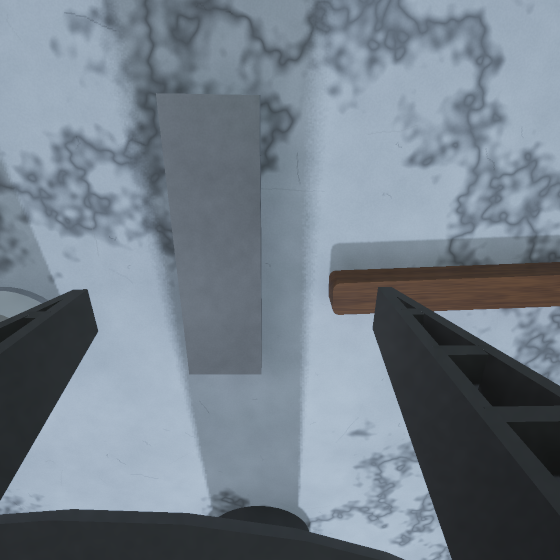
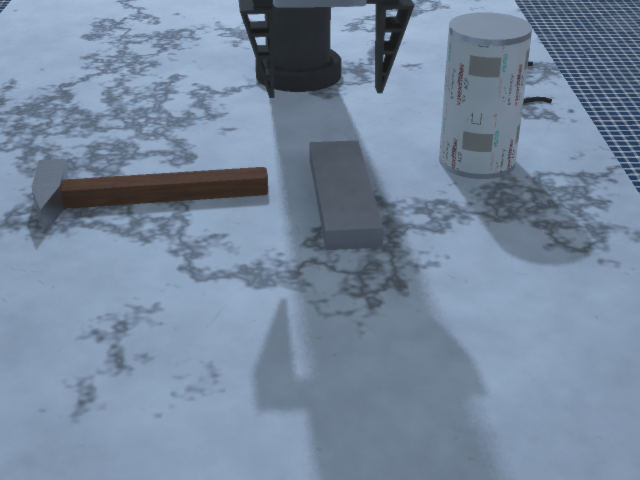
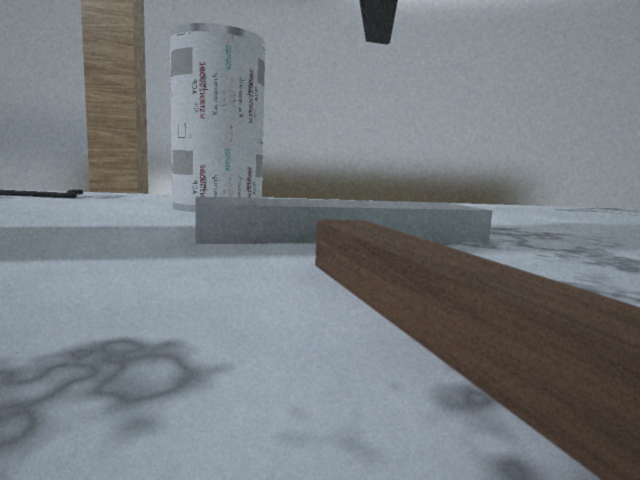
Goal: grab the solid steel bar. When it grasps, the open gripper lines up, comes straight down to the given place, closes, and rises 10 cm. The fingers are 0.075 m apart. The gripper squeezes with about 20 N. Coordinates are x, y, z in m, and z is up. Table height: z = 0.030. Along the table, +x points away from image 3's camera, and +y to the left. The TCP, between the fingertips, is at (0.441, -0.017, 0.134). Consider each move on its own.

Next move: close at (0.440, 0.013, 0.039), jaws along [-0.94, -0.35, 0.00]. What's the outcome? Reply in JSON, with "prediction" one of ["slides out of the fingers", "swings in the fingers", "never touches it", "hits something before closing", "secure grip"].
{"prediction": "secure grip"}

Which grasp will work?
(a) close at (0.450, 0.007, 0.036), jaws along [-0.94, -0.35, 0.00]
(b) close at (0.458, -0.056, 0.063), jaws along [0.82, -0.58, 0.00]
(a)

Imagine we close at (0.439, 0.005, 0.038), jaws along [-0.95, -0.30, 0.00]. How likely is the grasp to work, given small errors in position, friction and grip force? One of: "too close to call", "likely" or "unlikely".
likely

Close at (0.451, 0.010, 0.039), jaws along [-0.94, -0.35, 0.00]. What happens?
It's held firmly, and lifts cleanly.

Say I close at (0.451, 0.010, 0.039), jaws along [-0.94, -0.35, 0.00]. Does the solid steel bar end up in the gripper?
Yes

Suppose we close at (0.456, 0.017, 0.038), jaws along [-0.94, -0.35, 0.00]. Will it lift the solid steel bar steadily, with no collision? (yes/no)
yes

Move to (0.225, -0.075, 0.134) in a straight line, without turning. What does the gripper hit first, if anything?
Nothing

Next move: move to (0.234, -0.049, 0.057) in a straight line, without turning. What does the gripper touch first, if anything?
Nothing
